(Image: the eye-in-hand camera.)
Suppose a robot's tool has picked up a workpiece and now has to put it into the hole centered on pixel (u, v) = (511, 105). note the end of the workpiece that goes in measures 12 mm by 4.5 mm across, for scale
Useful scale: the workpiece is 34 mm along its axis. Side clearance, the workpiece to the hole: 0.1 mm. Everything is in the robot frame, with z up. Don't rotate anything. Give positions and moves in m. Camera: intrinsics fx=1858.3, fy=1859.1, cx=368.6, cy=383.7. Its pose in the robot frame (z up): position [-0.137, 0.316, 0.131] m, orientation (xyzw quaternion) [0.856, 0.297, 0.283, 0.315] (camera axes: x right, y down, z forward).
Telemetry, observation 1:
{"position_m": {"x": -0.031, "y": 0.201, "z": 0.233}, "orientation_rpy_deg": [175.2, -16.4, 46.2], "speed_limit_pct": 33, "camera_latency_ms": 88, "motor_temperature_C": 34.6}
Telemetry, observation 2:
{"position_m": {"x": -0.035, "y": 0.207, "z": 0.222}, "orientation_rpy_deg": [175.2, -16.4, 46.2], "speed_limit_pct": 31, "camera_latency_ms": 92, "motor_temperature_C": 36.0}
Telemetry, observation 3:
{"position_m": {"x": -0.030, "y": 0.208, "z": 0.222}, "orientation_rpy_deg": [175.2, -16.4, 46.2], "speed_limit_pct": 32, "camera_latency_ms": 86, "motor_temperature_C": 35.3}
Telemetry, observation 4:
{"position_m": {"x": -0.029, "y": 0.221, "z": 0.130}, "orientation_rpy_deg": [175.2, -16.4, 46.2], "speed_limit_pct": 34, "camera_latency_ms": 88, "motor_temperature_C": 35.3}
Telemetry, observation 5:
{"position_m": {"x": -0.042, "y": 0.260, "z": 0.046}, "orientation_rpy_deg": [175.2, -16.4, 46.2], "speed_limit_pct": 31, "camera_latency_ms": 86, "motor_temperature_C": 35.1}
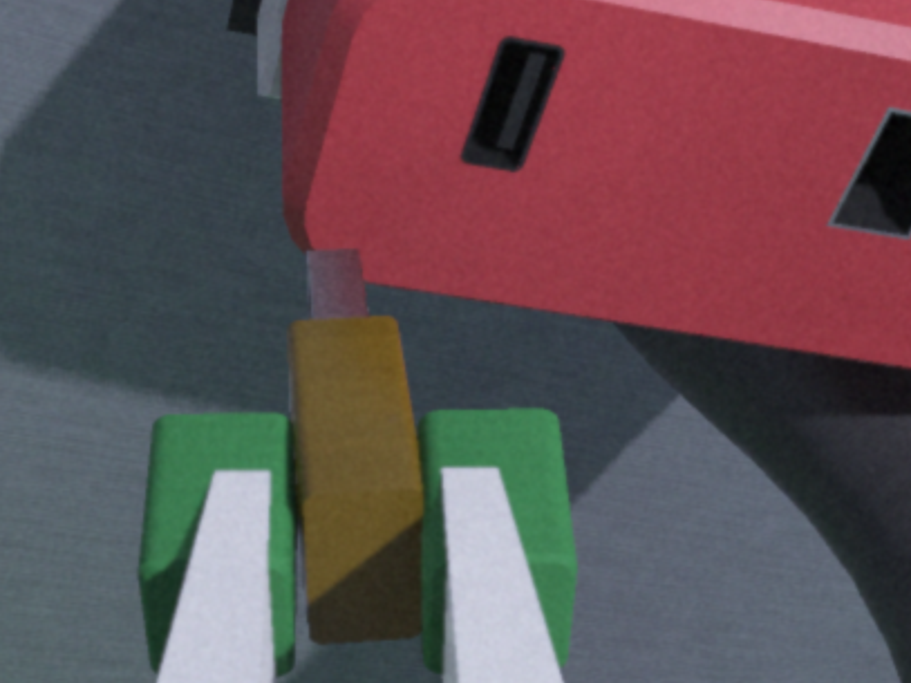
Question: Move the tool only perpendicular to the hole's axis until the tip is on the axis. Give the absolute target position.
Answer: {"x": -0.042, "y": 0.281, "z": 0.049}

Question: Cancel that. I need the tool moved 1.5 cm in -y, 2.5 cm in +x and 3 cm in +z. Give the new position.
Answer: {"x": -0.017, "y": 0.245, "z": 0.076}
